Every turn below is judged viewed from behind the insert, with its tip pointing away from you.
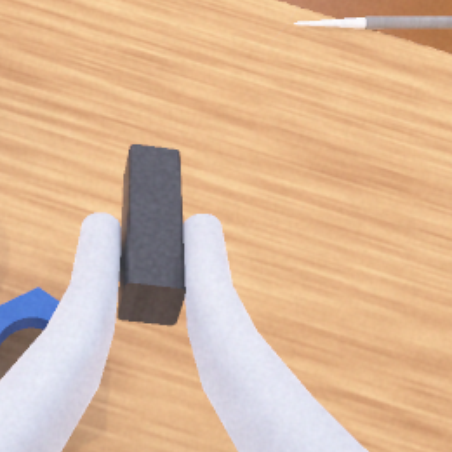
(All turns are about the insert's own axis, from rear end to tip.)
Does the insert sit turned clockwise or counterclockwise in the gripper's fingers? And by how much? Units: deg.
Clockwise, 10°
